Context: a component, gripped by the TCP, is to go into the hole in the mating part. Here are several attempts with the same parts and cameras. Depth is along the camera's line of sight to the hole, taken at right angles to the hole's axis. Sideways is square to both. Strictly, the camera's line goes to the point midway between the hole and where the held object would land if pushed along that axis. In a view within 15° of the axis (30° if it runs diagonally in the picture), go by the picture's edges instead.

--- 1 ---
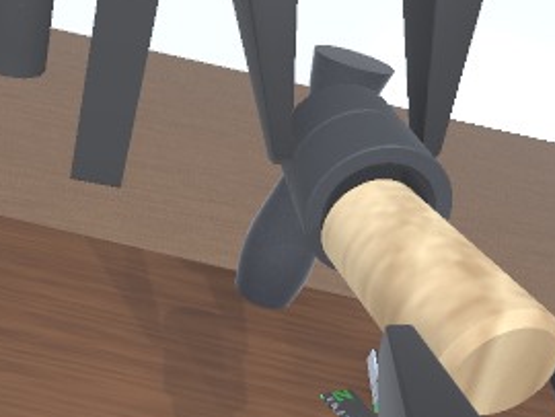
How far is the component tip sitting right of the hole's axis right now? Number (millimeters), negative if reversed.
-2.7
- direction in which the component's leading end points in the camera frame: [-0.16, -0.58, 0.80]
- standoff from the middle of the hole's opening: 1.7 mm

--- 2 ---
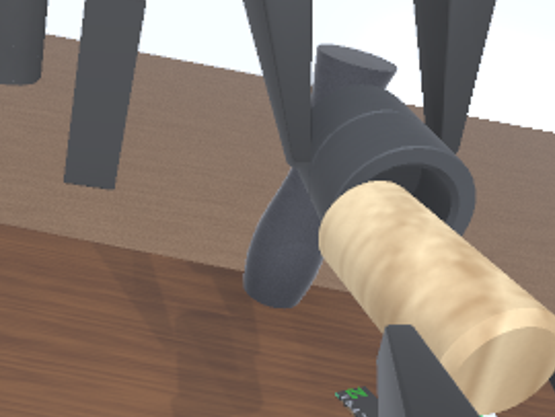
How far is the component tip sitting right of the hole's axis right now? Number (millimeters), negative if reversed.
-7.7
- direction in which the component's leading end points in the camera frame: [-0.18, -0.57, 0.80]
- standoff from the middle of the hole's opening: 2.1 mm

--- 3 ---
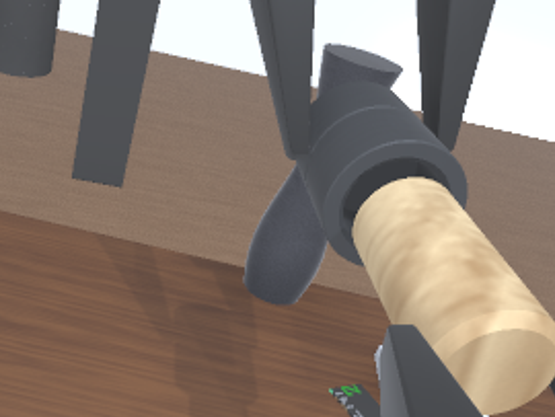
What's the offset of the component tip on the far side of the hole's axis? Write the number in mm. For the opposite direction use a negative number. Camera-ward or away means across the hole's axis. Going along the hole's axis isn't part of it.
0.0
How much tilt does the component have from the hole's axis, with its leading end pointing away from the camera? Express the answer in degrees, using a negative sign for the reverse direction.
0
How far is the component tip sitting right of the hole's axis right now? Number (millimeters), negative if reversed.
0.0
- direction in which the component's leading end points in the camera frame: [0.01, -0.59, 0.80]
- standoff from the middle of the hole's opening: 5.3 mm
